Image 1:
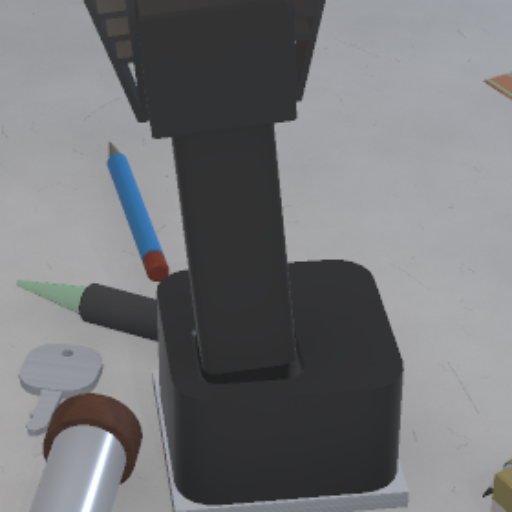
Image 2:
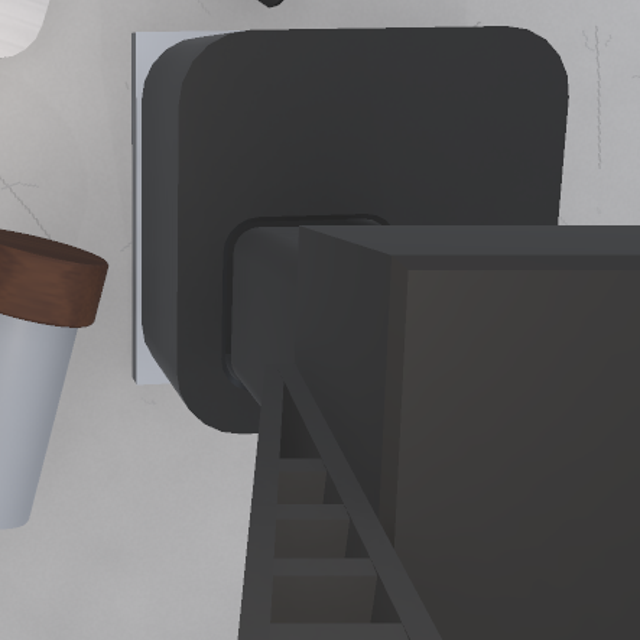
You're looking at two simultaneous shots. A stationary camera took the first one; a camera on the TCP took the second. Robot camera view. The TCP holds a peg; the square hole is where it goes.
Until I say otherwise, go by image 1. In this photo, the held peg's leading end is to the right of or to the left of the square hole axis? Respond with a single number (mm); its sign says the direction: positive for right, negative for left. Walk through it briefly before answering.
Tip at [246, 344], square hole at [247, 350]
Gap along the axis ≈ 2.2 mm
Pushed straight in, it lands at [246, 350]
Its miss has a component of 1.1 px left
Scale that way ≈ 3.31 px/mm
Offset = 1.1 / 3.31 = 0.3 mm
Final answer: -0.3

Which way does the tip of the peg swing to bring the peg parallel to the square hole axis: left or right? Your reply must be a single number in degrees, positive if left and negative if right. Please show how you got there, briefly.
Tip at [246, 344]
50 mm back along its center line: [229, 197]
If it were straight, that would be at [246, 201]
The difference has a component of 17.2 px left
At about 3.49 px/mm, that's 17.2 / 3.49 = 4.9 mm
Its back end leans asin(4.9 / 50) = 6° that way, so its tip points right
Final answer: 6

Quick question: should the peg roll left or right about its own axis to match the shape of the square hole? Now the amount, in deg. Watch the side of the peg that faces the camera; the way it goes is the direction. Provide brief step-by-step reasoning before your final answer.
Across its tip, its midline runs from [199, 351] to [292, 338]
Matched to the square hole, that would run from [199, 351] to [292, 337]
So it's rolled about 1° left
Final answer: Right, 1 deg

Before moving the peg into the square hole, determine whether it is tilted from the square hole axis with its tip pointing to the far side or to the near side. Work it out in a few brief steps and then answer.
If it were straight, the peg would be seen about 55° from end-on
It's seen about 59° from end-on
Its back end leans 59 - 55 = 4° to the far side, so its tip points to the near side
Final answer: Near side
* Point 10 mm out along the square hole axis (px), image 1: [247, 323]
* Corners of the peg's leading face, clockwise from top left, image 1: [195, 327], [286, 315], [298, 362], [203, 376]
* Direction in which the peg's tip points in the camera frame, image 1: [0.09, 0.84, 0.54]
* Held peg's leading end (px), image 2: [311, 306]
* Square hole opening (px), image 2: [309, 303]
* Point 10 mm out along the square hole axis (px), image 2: [327, 315]
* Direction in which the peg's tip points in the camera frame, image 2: [0.00, -0.16, 0.99]
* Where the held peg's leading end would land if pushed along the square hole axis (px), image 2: [307, 303]

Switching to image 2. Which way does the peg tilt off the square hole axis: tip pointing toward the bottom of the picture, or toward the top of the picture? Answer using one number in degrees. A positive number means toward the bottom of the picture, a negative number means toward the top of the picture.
4
